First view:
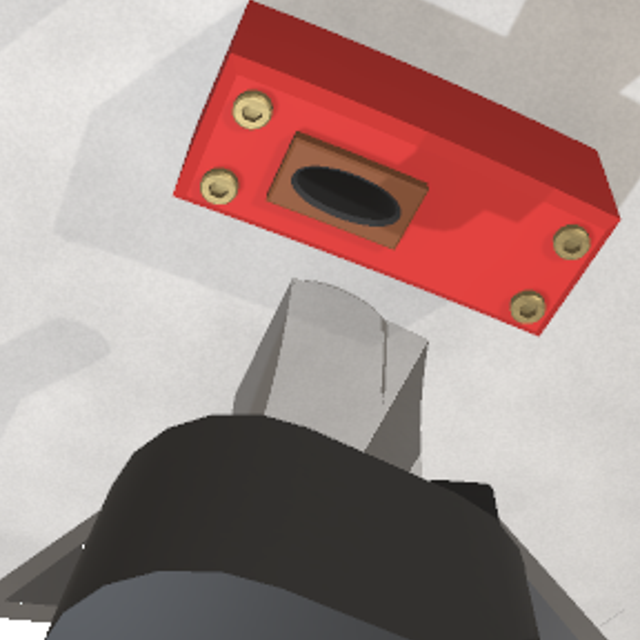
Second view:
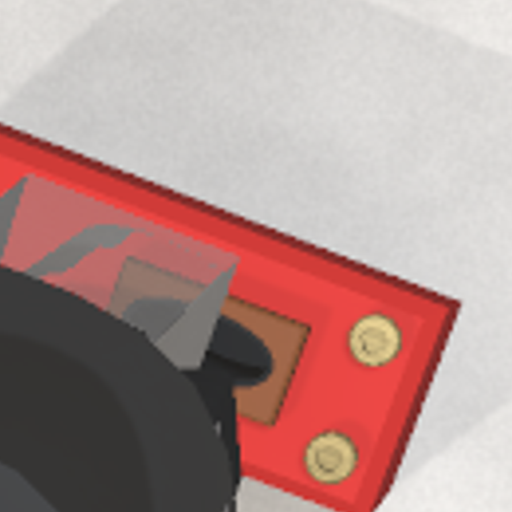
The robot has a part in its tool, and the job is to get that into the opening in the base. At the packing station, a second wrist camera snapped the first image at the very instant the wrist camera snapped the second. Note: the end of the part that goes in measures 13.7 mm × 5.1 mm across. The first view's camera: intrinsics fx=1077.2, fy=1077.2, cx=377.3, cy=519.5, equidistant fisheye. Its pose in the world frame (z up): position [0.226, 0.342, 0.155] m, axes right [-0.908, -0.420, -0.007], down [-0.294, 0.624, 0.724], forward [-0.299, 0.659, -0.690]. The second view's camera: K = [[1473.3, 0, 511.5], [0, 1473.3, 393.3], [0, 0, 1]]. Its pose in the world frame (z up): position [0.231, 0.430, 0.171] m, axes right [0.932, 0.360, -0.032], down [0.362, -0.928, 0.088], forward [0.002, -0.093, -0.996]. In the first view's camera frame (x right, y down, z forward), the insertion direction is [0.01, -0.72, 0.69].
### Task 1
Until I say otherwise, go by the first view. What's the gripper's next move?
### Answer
Tilt the part's back end 12.4° away from the camera, pivoting on its tip. Move the part 7.9 mm towards the camera. Then slide it straight in.
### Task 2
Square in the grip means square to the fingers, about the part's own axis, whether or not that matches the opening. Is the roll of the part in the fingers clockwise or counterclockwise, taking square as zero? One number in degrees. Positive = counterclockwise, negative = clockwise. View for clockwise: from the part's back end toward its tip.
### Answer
-22.5
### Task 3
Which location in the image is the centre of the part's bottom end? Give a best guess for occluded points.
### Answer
(338, 306)
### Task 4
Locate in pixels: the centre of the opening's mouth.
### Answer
(346, 196)
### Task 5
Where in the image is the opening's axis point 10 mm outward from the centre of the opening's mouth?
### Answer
(344, 234)
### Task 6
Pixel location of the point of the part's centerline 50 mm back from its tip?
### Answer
(306, 527)
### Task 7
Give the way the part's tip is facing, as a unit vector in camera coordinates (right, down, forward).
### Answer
[0.02, -0.56, 0.83]
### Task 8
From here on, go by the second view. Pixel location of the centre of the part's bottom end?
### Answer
(156, 262)
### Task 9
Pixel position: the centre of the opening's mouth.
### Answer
(197, 342)
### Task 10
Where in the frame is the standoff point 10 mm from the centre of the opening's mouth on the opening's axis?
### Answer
(170, 348)
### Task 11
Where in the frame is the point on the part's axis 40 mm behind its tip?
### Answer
(8, 400)
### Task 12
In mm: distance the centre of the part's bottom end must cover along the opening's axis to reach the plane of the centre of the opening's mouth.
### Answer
15.0 mm
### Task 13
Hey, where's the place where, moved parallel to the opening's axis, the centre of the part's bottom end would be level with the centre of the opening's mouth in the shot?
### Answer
(197, 262)
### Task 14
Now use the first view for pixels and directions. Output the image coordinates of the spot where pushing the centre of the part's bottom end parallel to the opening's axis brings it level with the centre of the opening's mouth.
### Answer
(342, 245)
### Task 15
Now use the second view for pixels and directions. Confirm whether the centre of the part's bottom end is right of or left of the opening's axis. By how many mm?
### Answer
right, 0.2 mm
